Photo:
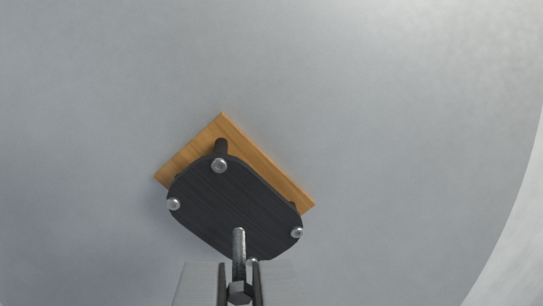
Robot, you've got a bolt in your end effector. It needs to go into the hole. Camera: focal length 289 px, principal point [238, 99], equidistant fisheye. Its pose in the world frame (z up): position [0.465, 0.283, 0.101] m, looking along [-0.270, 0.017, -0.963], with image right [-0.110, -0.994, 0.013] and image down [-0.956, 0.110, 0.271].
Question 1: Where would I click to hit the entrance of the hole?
[239, 236]

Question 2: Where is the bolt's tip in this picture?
[238, 231]

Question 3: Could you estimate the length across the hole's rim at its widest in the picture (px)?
14 px

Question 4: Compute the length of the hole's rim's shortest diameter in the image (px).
10 px

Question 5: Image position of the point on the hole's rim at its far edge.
[239, 241]

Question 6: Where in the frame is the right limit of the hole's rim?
[246, 236]

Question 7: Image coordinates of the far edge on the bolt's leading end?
[238, 235]

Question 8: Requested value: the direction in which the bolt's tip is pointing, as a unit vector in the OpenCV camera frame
[-0.01, -0.27, 0.96]

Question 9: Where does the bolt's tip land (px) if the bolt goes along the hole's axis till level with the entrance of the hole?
[238, 213]

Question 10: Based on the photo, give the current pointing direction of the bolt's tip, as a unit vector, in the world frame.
[0.00, -0.01, -1.00]

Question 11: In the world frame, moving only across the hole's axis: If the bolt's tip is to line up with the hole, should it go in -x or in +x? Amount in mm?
-x, 11.2 mm

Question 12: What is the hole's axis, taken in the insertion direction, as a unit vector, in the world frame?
[0.00, 0.00, -1.00]

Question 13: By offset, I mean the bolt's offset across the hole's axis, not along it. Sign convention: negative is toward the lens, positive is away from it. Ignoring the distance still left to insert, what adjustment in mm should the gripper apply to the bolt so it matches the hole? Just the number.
11.2

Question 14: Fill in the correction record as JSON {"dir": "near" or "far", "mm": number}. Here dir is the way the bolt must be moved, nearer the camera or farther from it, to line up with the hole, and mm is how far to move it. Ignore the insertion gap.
{"dir": "far", "mm": 11.2}

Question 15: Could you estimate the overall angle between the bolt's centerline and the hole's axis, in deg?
0.5°
